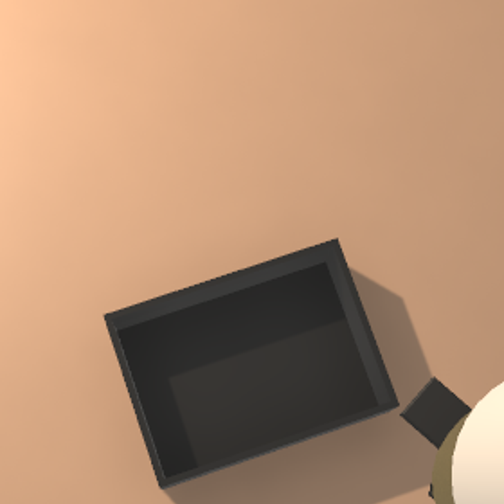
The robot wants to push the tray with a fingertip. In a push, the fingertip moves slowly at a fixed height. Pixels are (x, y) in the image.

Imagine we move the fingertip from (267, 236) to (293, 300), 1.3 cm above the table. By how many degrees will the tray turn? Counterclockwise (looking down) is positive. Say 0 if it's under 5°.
-19
